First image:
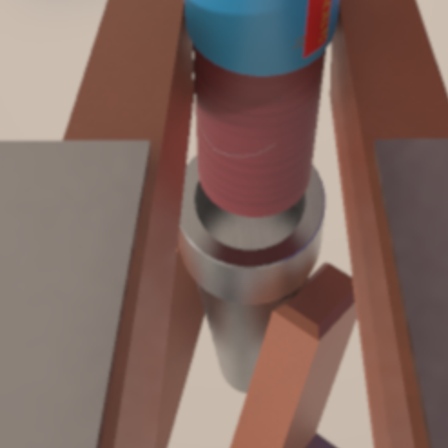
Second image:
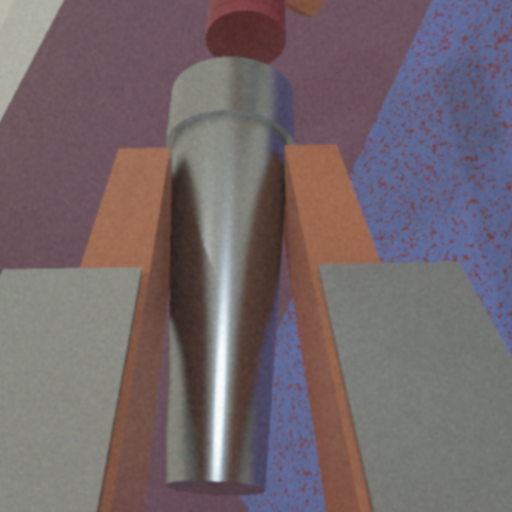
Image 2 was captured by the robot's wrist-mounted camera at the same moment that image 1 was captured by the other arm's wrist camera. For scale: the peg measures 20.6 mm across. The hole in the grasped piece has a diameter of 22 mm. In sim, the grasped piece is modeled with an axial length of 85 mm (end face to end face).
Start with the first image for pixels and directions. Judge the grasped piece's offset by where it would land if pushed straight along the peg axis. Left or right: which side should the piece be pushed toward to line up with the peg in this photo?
right

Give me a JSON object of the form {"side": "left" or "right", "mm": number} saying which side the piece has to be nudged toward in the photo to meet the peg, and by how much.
{"side": "right", "mm": 0.6}

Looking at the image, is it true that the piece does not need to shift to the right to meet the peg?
No

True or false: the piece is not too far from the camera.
False
